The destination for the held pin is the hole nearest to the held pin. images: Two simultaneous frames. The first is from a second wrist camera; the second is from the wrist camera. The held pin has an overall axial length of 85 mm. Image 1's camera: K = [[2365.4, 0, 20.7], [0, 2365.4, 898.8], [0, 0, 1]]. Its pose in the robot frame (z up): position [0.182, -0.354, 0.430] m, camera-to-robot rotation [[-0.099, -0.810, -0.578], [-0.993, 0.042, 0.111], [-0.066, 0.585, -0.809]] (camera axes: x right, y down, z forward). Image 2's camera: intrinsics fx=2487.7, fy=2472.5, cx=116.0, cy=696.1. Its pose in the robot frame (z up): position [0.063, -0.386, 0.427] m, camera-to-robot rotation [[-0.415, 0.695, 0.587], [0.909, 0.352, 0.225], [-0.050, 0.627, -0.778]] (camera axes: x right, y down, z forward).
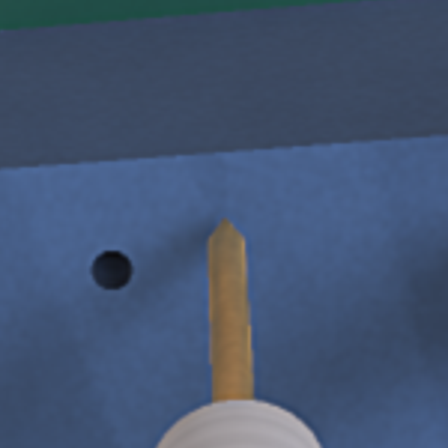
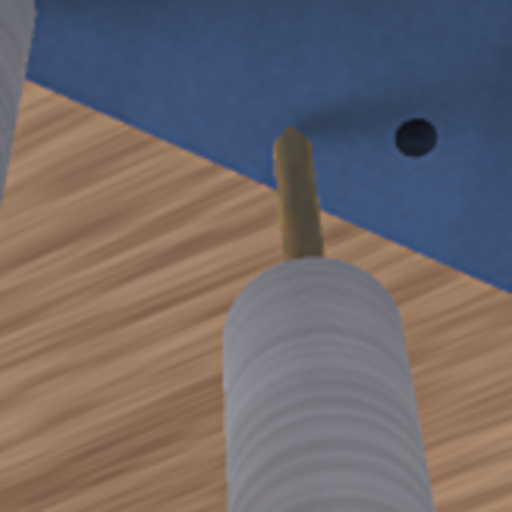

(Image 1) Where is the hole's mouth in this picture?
(112, 270)
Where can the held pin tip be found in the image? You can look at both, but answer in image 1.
(224, 220)
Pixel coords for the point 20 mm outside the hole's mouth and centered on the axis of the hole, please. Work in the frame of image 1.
(100, 393)
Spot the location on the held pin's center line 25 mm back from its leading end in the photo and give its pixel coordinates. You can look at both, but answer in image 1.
(234, 413)
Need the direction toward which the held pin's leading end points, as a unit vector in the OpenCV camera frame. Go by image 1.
[0.04, -0.66, 0.75]
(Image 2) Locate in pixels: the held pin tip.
(290, 128)
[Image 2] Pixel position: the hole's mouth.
(416, 138)
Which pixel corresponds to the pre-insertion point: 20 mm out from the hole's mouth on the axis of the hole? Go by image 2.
(431, 291)
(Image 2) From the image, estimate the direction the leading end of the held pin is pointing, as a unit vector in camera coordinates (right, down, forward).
[0.02, -0.55, 0.83]
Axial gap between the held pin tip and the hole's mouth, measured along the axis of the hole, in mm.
0 mm
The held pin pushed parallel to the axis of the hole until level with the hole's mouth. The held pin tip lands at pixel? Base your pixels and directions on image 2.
(290, 127)
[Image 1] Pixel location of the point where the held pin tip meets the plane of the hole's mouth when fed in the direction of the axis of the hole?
(224, 219)
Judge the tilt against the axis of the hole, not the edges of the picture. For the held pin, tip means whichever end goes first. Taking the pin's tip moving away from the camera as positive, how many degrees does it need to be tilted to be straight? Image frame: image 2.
-5°
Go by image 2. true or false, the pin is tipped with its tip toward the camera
false
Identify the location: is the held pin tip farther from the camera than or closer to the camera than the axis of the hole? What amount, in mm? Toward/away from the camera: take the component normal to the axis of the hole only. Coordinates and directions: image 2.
Closer, 1 mm
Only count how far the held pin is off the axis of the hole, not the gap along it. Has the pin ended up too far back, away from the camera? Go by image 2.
No
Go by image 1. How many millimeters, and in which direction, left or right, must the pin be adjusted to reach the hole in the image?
7 mm, left
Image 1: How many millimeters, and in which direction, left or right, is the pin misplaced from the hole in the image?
7 mm, right
